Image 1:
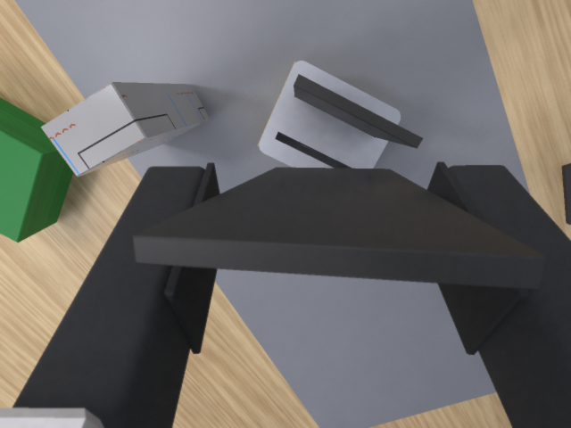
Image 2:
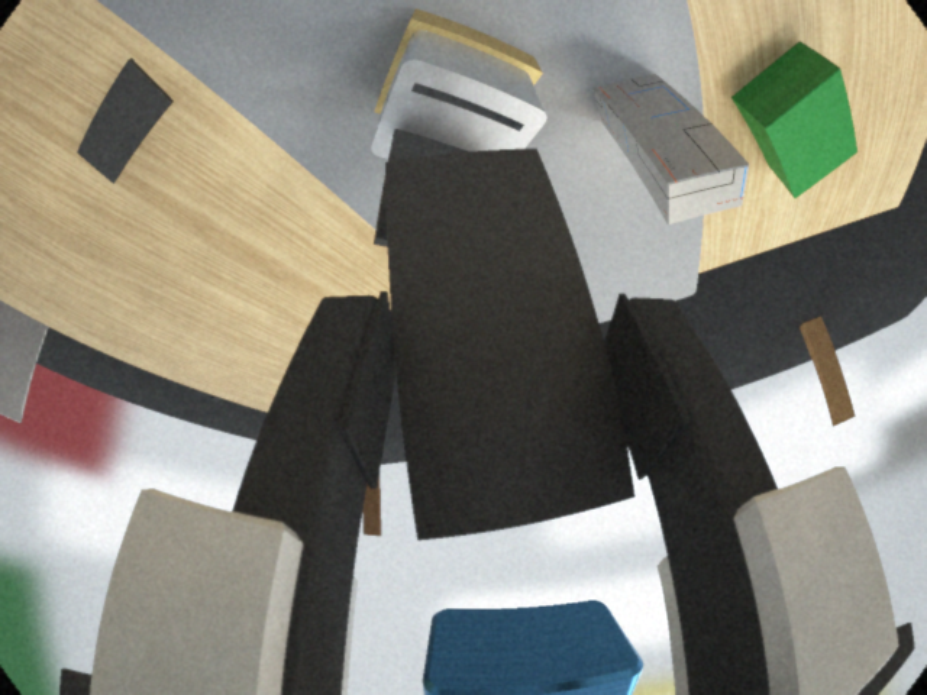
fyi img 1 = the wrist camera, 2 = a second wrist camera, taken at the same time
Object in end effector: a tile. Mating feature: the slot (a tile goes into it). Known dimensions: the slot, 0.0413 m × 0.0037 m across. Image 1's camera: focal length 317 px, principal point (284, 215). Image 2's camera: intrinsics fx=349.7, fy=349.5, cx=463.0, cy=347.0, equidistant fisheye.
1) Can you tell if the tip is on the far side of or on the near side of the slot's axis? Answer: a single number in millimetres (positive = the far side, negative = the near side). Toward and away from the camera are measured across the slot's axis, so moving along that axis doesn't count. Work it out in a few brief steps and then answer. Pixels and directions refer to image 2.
Tip at (462, 156), slot at (470, 106)
Gap along the axis ≈ 33.5 mm
Pushed straight in, it lands at (460, 100)
Its miss has a component of 6.5 px to the near side
Scale that way ≈ 2.42 px/mm
Offset = 6.5 / 2.42 = 2.7 mm
Final answer: -2.7
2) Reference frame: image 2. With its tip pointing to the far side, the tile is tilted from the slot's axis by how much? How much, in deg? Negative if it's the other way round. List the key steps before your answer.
If it were straight, the tile would be seen about 37° from end-on
It's seen about 41° from end-on
Its back end leans 41 - 37 = 4° to the far side, so its tip points to the near side
Final answer: -4
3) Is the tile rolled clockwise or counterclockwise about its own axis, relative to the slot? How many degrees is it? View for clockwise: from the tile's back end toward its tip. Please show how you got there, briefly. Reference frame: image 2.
Across its tip, its midline runs from (386, 166) to (535, 152)
Matched to the slot, that would run from (388, 140) to (524, 174)
So it's rolled about 26° counterclockwise
Final answer: 26° counterclockwise
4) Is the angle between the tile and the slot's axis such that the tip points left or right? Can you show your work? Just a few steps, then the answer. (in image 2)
Tip at (462, 156)
50 mm back along its center line: (497, 326)
If it were straight, that would be at (467, 322)
The difference has a component of 30.1 px right
At about 5.21 px/mm, that's 30.1 / 5.21 = 5.8 mm
Its back end leans asin(5.8 / 50) = 7° that way, so its tip points left
Final answer: left
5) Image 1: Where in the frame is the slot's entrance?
(316, 154)
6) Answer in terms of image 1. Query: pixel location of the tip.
(331, 172)
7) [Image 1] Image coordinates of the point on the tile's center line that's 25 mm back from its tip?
(330, 181)
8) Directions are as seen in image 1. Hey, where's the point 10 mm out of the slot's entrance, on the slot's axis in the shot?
(317, 157)
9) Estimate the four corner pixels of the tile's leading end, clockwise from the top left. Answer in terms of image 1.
(276, 167), (389, 168), (388, 177), (276, 175)
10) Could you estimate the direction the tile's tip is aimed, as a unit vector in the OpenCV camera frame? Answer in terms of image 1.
[0.15, -0.23, 0.96]
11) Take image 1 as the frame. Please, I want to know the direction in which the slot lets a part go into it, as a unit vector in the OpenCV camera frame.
[0.04, -0.30, 0.95]
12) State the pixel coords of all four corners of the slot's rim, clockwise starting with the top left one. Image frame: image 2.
(414, 82), (524, 124), (519, 131), (410, 91)
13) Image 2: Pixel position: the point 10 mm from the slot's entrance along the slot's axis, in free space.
(471, 120)
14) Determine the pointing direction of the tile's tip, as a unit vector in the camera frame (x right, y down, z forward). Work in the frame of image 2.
[-0.14, -0.94, 0.31]
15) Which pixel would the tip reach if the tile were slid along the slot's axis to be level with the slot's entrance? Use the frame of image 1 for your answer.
(323, 160)
